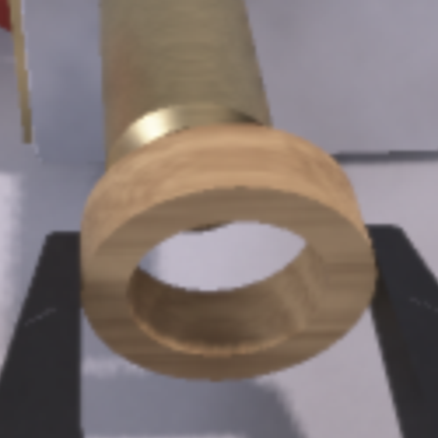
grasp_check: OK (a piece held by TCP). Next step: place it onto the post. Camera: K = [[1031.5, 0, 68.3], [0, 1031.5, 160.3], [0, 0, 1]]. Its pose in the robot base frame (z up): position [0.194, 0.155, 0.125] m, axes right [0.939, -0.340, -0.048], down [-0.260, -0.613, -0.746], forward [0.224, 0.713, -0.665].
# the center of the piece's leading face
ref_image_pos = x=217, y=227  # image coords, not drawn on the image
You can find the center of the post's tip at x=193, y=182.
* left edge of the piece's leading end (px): x=82, y=245
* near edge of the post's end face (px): x=185, y=128
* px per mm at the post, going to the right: 8.1
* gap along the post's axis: 2.1 mm
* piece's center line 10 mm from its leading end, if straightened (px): x=226, y=287
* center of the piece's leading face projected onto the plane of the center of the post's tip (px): x=215, y=216
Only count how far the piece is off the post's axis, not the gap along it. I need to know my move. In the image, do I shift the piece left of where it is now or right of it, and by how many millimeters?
Left of it, 2.1 mm
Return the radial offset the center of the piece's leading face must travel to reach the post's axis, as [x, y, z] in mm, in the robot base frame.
[-2.8, 1.0, 6.0]
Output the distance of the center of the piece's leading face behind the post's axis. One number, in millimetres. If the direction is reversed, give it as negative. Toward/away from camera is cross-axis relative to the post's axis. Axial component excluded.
6.3
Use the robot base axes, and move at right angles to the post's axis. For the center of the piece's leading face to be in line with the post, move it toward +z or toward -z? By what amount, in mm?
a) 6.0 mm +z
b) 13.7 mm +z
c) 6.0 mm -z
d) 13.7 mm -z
a
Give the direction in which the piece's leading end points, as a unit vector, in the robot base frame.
[0.34, 0.94, 0.00]
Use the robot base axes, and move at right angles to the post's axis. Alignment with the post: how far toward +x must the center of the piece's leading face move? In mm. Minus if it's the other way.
-2.8
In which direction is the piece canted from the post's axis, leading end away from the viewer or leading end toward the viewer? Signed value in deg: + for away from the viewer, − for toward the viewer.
0
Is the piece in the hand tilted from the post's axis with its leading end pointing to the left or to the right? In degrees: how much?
0°
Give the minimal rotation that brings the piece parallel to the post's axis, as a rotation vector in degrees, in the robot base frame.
[0, 0, 0]
